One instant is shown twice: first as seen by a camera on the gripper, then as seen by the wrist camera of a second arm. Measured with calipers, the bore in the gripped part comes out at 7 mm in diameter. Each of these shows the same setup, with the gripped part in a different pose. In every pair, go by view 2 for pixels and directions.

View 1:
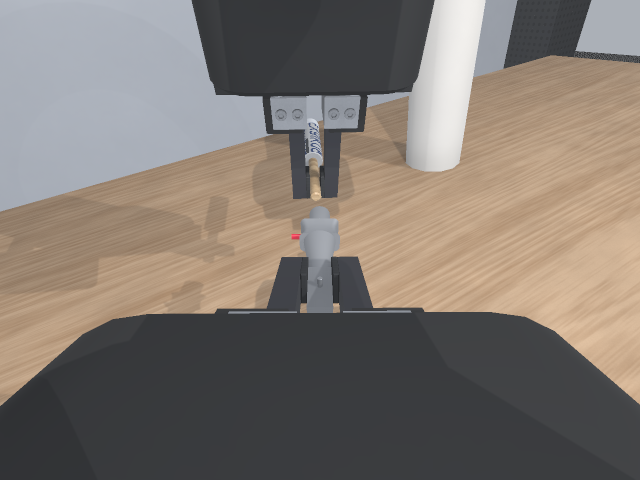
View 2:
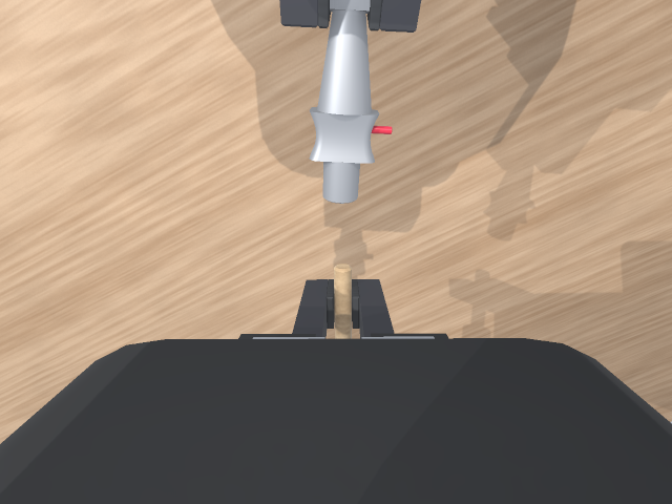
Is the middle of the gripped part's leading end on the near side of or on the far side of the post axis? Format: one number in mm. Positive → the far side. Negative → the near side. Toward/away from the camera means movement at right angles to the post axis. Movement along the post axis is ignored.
-8.3
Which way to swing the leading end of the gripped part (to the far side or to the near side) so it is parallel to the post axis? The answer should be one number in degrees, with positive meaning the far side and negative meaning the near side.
-8
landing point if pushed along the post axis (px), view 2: [341, 276]

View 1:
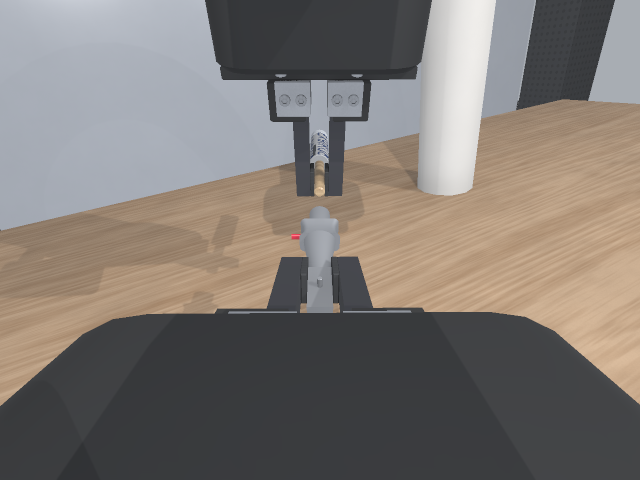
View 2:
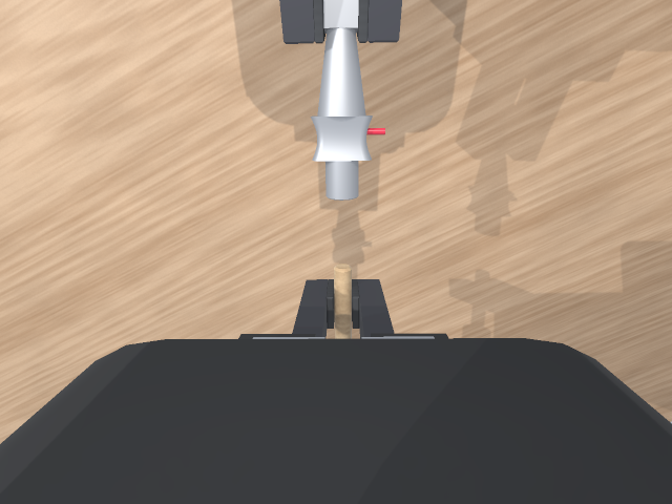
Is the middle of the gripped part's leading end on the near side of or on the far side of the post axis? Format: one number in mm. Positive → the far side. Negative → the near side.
0.0
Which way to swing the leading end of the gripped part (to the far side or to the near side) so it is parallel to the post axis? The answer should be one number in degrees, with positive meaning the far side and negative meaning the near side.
0
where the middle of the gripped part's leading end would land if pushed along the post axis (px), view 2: [342, 266]

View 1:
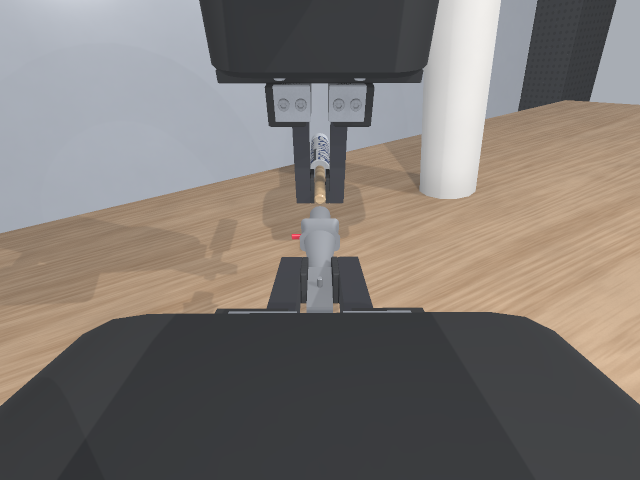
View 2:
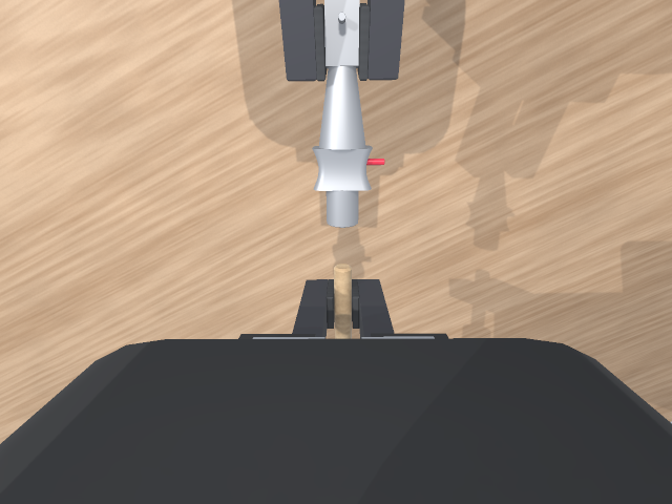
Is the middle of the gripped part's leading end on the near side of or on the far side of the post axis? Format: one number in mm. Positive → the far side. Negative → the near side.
0.0
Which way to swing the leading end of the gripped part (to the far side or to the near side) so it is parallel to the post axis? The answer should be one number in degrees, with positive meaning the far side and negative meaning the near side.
0
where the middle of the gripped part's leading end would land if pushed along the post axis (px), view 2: [342, 266]

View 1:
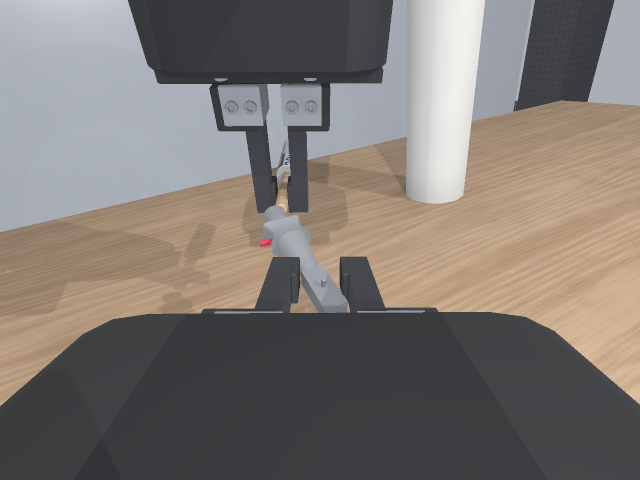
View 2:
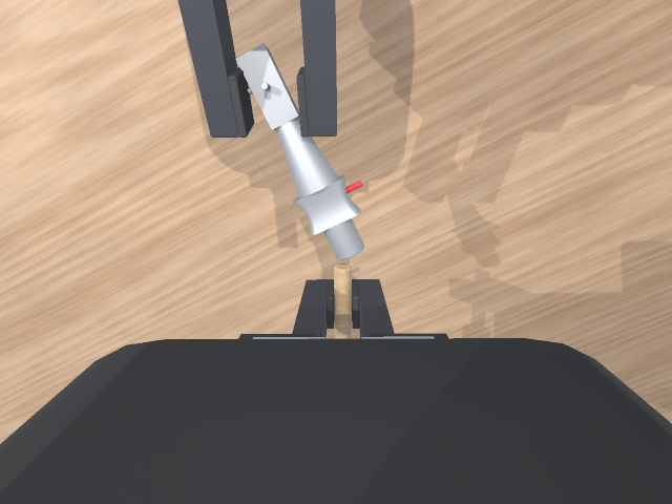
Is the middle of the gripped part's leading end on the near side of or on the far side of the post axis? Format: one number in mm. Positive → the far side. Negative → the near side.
-0.6
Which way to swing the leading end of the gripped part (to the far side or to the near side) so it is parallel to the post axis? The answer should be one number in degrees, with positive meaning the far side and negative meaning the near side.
+4
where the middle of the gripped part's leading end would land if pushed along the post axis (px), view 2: [351, 266]
